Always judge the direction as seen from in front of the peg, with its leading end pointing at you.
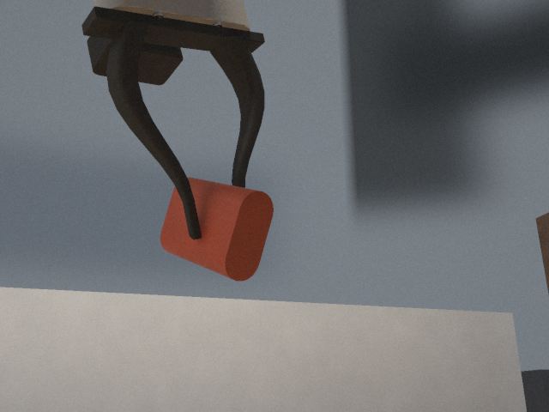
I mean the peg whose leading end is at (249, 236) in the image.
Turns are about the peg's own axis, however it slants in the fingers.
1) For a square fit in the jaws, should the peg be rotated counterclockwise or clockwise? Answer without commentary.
Counterclockwise

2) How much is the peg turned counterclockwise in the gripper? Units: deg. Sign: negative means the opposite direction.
-18
